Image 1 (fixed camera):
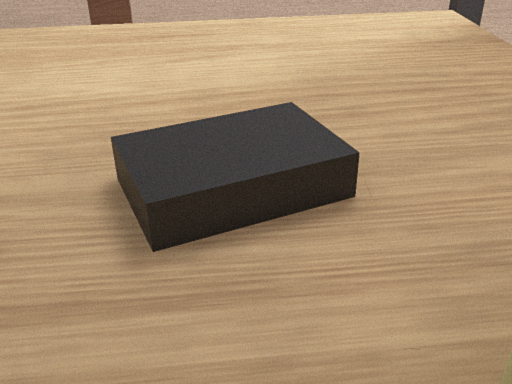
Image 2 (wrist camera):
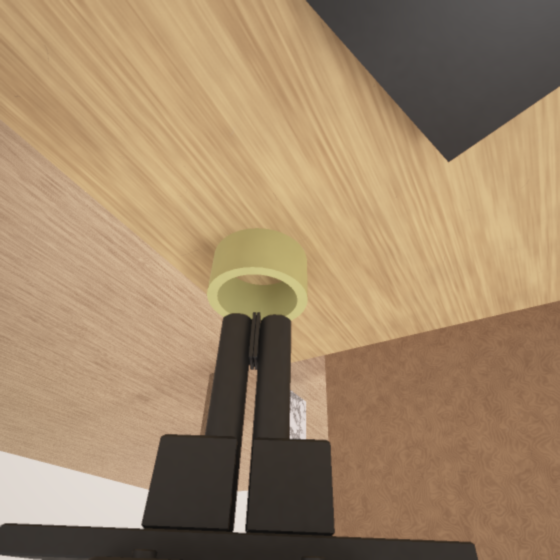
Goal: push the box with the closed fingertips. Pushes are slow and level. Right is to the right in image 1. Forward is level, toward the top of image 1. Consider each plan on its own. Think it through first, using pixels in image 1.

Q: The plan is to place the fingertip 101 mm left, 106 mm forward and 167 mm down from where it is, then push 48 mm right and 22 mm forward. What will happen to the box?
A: Center of mass: [231, 166]
Path: [85, 166] to [161, 150]
Looking along the push, its line passes 41 mm left of the center of mass.
Pushing on the left turns it clockwise.
Answer: It slides, and turns clockwise by about 15° (seen from above).

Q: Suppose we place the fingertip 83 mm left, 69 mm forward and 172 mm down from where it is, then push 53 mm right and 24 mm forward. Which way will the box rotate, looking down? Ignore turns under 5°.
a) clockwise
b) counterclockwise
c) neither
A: Center of mass: [231, 166]
Path: [100, 202] to [189, 181]
The line of the push goes through the center of mass.
That leaves almost no lever to turn it.
Answer: c
